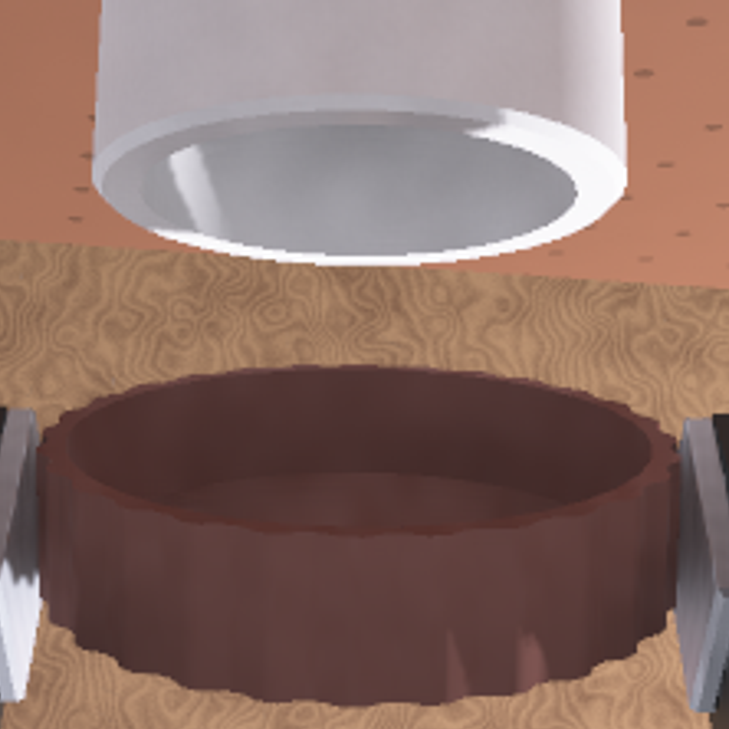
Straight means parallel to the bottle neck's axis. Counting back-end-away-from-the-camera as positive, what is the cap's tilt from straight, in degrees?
25 degrees

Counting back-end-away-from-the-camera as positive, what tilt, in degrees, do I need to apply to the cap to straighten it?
-25 degrees

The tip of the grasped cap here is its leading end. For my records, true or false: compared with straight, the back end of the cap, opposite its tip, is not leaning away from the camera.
False

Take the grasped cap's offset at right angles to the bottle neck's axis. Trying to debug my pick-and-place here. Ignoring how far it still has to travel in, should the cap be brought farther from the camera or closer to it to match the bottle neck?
Farther
